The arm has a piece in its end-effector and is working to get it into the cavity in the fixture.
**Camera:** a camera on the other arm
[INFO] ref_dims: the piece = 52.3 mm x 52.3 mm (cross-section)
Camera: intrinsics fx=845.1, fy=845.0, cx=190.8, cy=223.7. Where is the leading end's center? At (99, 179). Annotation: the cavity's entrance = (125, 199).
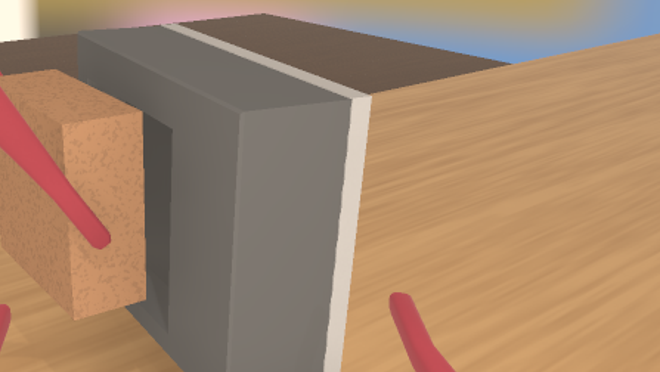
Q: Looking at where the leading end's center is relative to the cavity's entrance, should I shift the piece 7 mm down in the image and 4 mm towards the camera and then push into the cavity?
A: Not yet. Swing the piece's back end 3 deg up in the image and 4 deg away from the camera, pivoting on its leading end. Then make that move, and guide it straight in.

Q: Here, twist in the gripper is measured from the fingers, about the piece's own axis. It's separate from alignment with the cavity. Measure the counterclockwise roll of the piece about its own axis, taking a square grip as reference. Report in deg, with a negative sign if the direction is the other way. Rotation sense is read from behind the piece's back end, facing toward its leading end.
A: 0
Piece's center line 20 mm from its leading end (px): (32, 193)
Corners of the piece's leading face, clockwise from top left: (55, 69), (142, 111), (146, 299), (65, 232)
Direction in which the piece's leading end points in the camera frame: [0.85, -0.21, 0.49]
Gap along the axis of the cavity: 6 mm
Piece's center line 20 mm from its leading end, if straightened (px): (29, 189)
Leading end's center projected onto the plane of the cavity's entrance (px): (117, 177)
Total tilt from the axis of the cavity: 5 deg
